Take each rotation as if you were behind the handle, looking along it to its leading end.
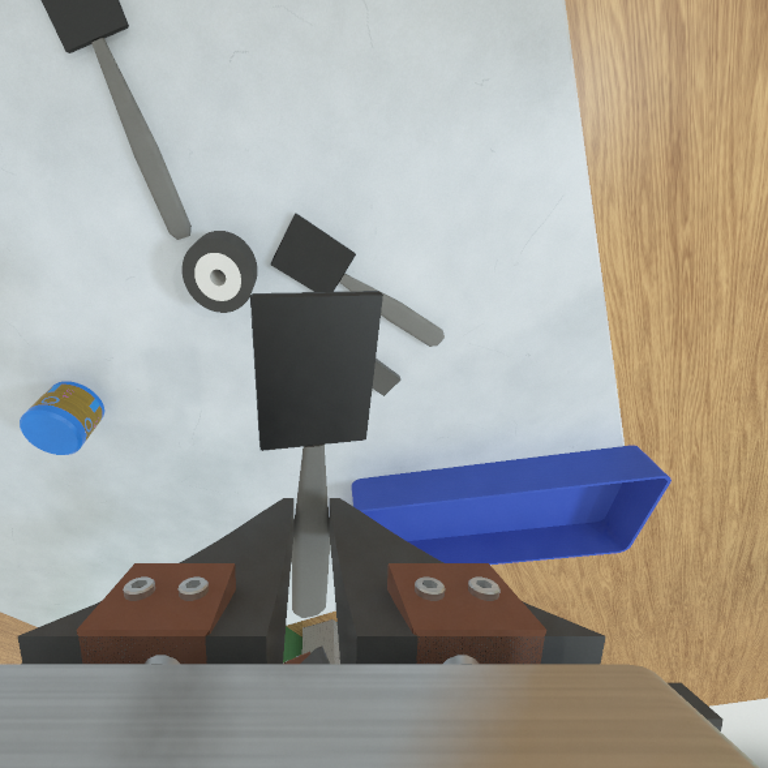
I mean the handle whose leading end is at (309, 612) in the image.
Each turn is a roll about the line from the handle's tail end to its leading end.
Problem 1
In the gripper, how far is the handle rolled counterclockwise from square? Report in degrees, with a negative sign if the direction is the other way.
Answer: 12.7
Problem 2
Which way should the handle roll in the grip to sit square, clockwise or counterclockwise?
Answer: Clockwise
